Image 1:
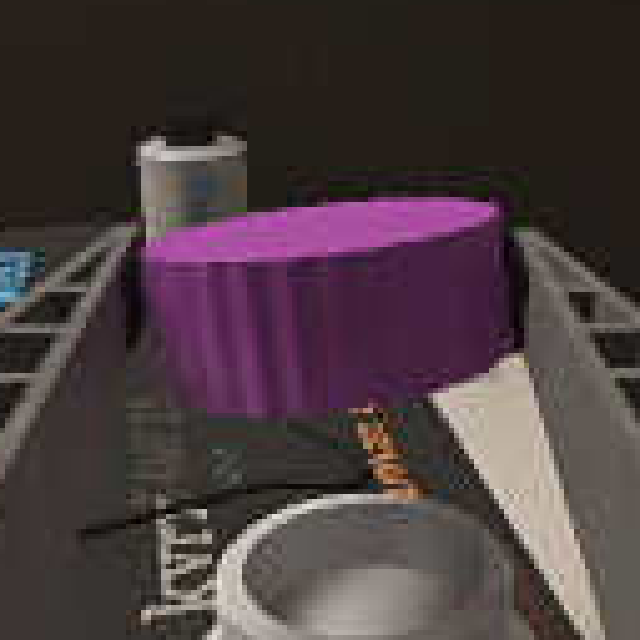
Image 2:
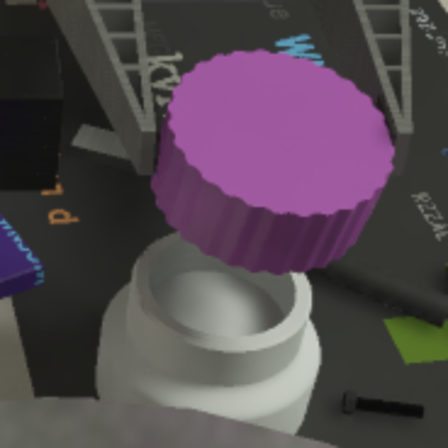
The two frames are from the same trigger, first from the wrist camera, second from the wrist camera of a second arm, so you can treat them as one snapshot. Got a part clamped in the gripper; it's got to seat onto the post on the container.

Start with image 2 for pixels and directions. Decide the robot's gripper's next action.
Swing the part's top 6 degrees left and 7 degrees away from the camera, pivoting on its leading end. Move the part 3.6 mm left and 1.9 mm away from the camera. Then slide it straight on.
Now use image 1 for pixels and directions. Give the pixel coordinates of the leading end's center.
(336, 361)
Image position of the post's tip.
(363, 563)
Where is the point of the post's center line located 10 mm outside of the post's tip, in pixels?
(361, 509)
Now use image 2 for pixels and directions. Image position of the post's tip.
(222, 284)
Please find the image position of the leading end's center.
(257, 189)
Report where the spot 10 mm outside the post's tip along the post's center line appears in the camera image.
(228, 255)
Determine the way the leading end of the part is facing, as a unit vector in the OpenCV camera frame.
[-0.11, 0.59, 0.80]
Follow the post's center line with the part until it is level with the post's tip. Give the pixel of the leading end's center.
(234, 291)
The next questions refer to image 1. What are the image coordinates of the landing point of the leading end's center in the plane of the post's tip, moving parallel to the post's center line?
(345, 555)
